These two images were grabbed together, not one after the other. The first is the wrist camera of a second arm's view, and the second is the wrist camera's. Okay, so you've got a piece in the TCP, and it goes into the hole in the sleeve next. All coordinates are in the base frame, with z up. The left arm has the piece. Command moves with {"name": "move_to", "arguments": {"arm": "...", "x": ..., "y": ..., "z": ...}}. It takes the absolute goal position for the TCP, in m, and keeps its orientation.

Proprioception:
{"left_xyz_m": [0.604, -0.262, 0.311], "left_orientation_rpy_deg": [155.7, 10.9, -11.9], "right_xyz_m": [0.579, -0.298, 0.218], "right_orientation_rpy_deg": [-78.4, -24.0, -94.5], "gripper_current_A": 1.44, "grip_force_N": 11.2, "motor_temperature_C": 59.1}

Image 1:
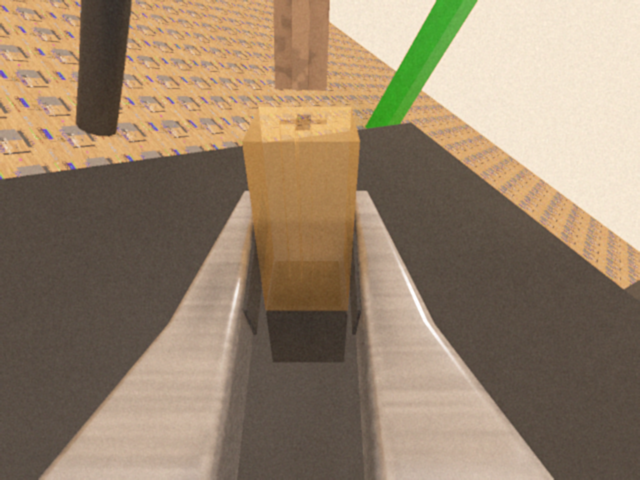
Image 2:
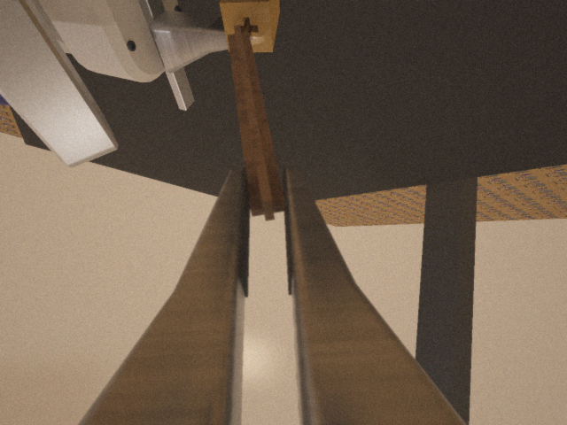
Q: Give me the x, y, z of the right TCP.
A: [0.579, -0.298, 0.218]
